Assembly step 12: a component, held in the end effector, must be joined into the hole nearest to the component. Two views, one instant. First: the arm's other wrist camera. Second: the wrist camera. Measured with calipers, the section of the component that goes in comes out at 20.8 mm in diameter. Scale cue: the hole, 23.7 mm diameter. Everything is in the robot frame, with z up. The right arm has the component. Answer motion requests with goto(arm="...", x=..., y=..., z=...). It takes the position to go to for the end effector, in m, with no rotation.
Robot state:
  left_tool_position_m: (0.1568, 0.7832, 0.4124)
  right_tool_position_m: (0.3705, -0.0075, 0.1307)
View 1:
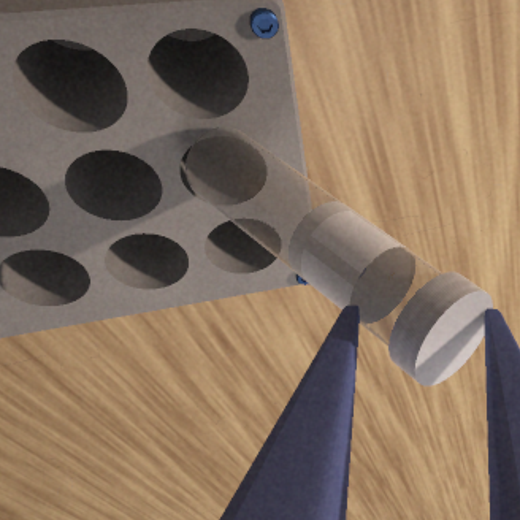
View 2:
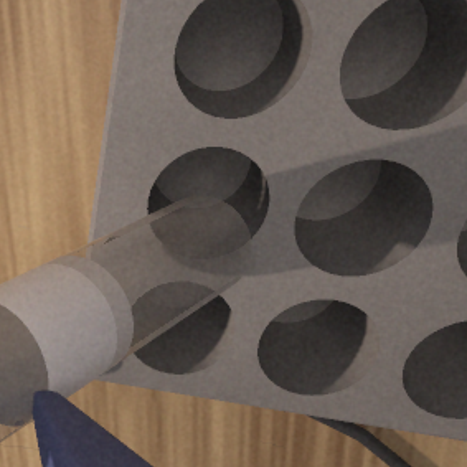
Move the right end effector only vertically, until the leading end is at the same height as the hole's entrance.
goto(arm="right", x=0.3705, y=-0.0075, z=0.1261)
